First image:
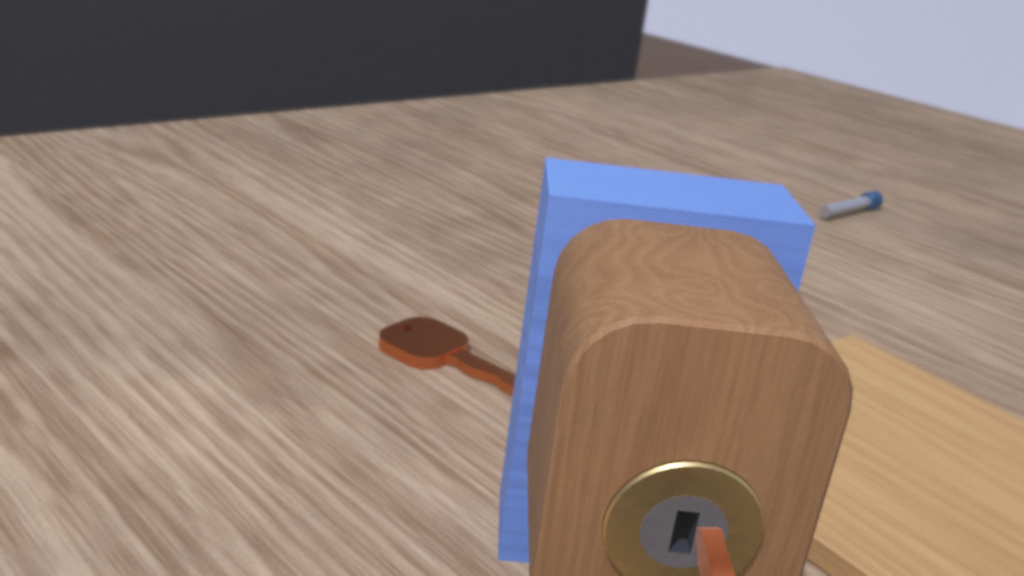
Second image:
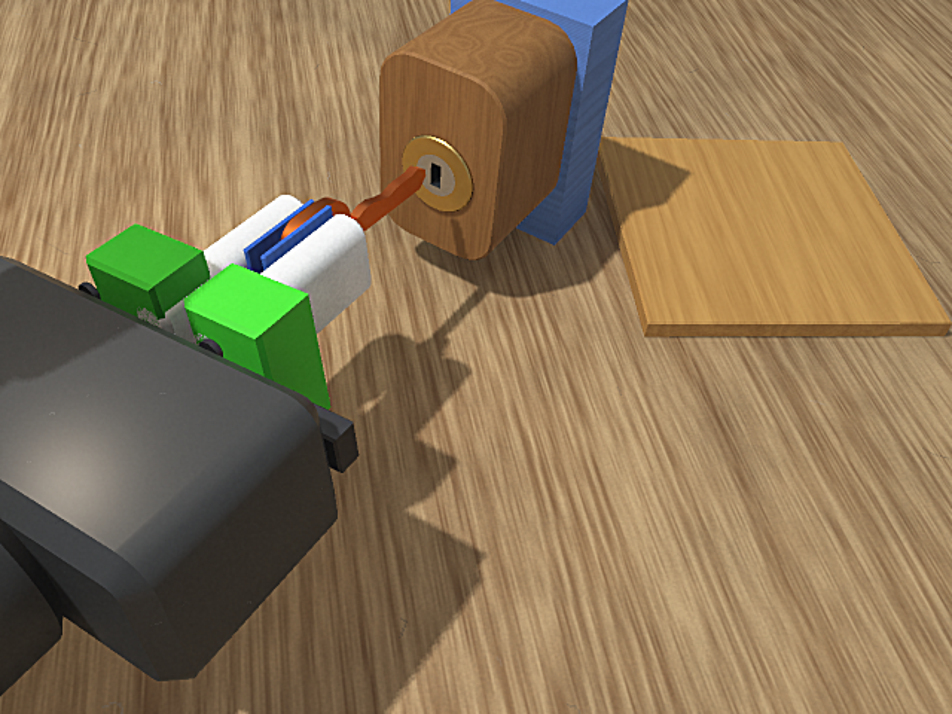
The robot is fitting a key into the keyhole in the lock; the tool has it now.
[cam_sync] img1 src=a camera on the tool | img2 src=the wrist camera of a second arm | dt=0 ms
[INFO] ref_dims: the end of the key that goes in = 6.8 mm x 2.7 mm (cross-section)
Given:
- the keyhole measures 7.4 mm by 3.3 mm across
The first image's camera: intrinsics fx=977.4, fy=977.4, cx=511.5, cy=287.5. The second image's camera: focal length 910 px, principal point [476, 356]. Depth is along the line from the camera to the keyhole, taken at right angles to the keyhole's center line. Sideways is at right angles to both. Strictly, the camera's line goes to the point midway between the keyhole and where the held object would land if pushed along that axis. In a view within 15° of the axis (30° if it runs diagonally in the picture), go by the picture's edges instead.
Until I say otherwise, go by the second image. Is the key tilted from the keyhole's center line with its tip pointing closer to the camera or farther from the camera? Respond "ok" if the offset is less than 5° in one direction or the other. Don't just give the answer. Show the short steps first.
Tip at [421, 171]
20 mm back along its center line: [376, 205]
If it were straight, that would be at [376, 208]
The difference has a component of 1.3 px closer to the camera
At about 2.49 px/mm, that's 1.3 / 2.49 = 0.5 mm
Its tail end leans asin(0.5 / 20) = 1° that way, so its tip points farther from the camera
Answer: ok
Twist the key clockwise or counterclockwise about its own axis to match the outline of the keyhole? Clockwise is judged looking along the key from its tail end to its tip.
Clockwise
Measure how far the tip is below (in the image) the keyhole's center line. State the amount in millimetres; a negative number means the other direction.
-3.3
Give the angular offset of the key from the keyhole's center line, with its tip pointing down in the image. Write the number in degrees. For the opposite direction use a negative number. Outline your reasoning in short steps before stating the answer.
Tip at [421, 171]
20 mm back along its center line: [376, 205]
If it were straight, that would be at [376, 208]
The difference has a component of 2.3 px up in the image
At about 4.02 px/mm, that's 2.3 / 4.02 = 0.6 mm
Its tail end leans asin(0.6 / 20) = 2° that way, so its tip points down in the image
Answer: 2
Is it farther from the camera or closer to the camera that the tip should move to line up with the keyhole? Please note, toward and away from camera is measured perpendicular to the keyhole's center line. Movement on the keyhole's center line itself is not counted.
Farther
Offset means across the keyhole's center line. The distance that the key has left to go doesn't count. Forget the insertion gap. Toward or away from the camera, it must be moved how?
Away from the camera
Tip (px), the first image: [706, 533]
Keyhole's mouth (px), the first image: [683, 532]
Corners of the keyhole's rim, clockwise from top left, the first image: [677, 510], [700, 512], [690, 553], [667, 551]
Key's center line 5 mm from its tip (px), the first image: [713, 556]
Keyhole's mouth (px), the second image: [435, 175]
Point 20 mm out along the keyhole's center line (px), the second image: [393, 211]
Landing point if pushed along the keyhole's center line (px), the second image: [438, 157]
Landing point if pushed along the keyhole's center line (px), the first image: [696, 497]
